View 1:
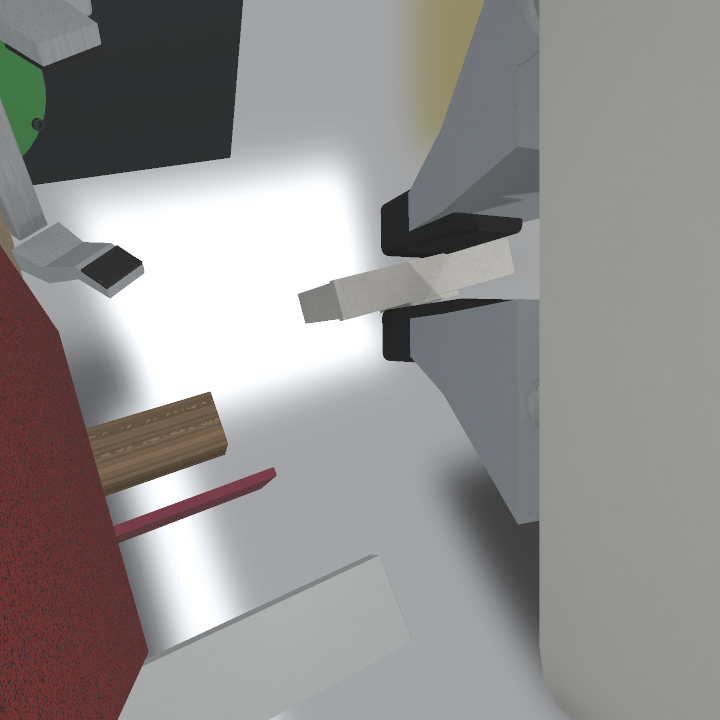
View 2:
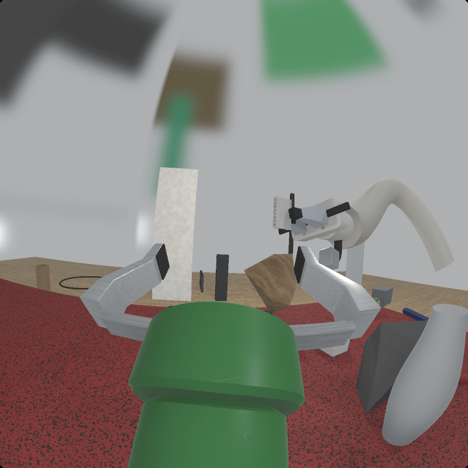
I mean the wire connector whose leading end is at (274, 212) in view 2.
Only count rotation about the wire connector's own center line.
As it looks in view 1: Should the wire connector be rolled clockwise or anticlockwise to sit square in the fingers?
clockwise

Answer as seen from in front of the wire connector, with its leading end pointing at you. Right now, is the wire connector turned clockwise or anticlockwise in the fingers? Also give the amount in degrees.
clockwise, 14°

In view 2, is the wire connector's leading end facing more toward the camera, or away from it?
toward

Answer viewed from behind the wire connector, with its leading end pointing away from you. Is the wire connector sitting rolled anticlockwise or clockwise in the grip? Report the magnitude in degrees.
anticlockwise, 14°

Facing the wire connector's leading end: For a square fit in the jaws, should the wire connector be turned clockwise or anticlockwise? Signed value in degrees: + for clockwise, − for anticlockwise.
-14
